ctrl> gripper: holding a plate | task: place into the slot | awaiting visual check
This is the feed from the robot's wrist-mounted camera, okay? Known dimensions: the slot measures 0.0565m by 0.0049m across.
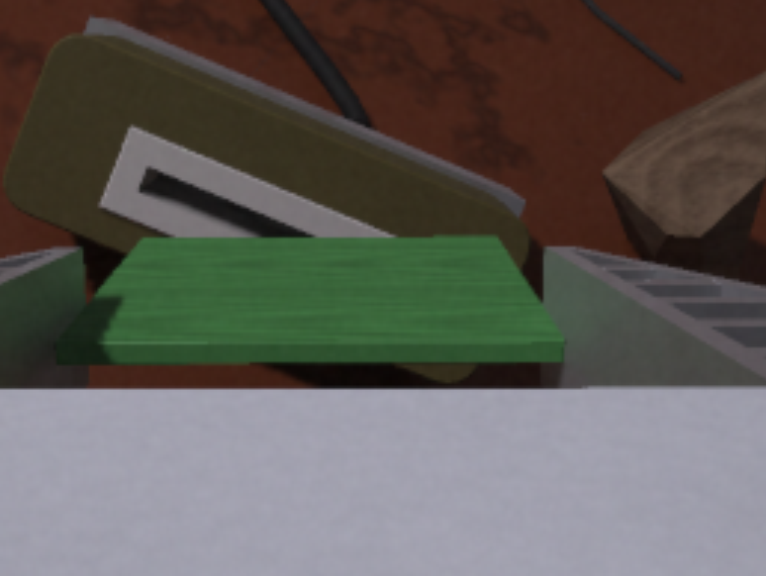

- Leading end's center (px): [319, 245]
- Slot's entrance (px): [289, 240]
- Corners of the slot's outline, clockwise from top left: [147, 166], [439, 288], [428, 312], [137, 191]
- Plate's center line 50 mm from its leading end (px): [310, 341]
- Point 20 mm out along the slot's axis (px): [285, 260]
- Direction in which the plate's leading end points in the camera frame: [0.00, -0.21, 0.98]
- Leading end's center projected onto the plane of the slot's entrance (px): [321, 217]
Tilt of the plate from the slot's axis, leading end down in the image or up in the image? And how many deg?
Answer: Up, 2°
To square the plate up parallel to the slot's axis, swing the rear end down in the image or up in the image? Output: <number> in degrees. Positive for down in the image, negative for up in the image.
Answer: -2
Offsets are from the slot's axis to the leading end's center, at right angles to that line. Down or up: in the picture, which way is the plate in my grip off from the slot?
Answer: up
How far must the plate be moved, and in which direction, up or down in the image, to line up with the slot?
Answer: 4.1 mm down
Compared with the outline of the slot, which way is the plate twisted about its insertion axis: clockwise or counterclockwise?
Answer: It's twisted counterclockwise.
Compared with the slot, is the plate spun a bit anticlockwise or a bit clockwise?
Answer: anticlockwise
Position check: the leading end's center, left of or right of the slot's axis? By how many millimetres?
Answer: Right, 5.7 mm
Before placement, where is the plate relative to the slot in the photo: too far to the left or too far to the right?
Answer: It's too far to the right.
